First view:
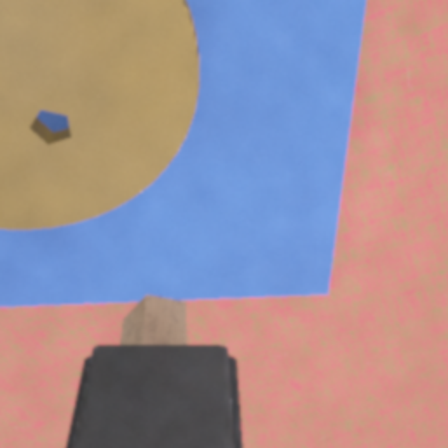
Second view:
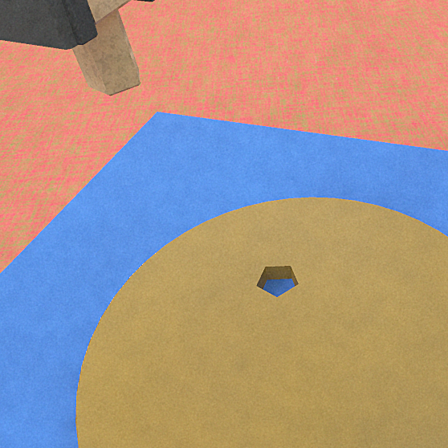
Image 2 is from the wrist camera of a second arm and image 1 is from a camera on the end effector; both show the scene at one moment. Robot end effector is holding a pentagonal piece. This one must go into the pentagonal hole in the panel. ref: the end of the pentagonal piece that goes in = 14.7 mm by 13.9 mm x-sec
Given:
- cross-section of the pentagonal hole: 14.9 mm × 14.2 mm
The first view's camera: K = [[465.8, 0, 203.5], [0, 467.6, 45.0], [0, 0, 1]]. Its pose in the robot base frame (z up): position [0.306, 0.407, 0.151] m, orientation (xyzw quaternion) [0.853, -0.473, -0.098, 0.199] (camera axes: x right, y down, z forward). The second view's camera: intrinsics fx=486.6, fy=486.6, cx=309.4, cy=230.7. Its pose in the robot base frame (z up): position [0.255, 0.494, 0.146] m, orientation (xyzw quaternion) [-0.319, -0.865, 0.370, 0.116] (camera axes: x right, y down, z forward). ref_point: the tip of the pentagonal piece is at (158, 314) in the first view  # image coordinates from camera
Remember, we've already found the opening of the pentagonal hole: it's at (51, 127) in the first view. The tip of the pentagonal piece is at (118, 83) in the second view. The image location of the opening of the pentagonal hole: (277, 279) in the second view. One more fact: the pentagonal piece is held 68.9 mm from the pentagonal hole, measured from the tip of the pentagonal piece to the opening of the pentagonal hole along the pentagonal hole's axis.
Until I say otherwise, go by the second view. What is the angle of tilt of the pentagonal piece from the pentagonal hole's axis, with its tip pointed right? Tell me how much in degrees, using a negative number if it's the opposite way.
2

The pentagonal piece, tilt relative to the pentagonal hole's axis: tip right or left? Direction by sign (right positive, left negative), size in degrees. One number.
2

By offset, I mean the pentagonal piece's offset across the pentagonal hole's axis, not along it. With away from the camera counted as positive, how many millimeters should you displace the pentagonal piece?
-25.4 mm

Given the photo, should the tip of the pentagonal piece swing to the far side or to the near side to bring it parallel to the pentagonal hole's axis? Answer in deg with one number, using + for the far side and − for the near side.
-1

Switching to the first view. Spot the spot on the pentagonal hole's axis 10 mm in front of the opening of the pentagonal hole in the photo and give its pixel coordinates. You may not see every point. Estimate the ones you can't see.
(43, 145)

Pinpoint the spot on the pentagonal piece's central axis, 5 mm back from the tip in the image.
(157, 336)

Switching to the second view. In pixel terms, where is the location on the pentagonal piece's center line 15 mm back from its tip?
(97, 29)

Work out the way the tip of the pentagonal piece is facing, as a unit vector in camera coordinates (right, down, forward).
[0.07, 0.70, 0.71]

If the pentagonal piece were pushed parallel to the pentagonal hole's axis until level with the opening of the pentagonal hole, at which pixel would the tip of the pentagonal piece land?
(174, 252)

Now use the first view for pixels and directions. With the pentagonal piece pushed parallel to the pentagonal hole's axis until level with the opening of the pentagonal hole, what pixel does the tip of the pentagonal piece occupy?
(171, 129)

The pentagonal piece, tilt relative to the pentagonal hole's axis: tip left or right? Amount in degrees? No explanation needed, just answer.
Left, 1°

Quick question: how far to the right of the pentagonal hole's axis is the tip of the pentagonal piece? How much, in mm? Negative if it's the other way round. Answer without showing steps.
40.8
